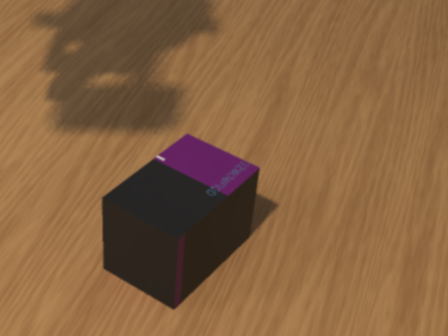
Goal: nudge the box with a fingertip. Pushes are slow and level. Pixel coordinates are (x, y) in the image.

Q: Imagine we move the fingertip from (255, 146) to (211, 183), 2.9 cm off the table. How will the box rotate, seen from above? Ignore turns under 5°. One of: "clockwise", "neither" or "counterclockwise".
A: neither
